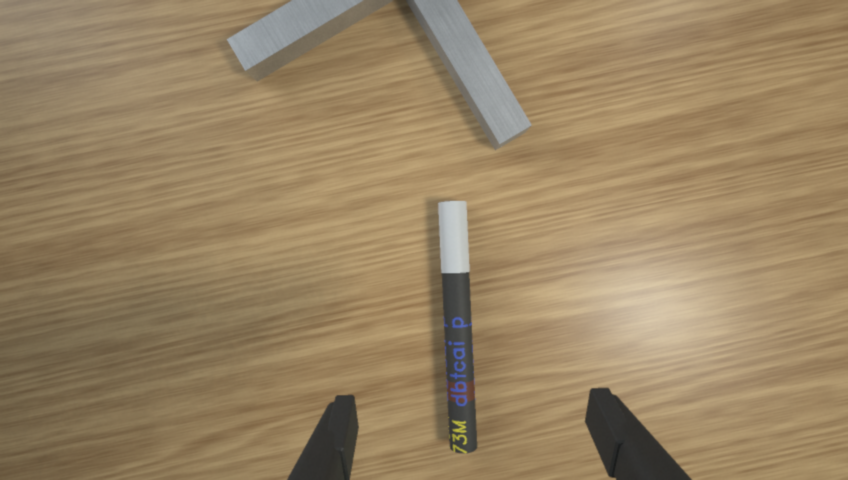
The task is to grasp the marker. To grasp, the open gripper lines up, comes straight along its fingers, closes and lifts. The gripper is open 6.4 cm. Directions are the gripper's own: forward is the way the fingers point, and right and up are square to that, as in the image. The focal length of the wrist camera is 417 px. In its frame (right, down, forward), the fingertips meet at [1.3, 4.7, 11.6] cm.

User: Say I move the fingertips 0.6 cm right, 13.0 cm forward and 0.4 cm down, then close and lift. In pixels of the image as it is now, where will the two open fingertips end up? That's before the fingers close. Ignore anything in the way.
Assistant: [402, 235] and [514, 231]

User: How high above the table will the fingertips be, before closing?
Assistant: 1.1 cm

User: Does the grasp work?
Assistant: Yes

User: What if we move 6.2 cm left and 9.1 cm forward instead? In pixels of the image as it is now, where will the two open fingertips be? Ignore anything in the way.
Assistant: [254, 266] and [387, 261]
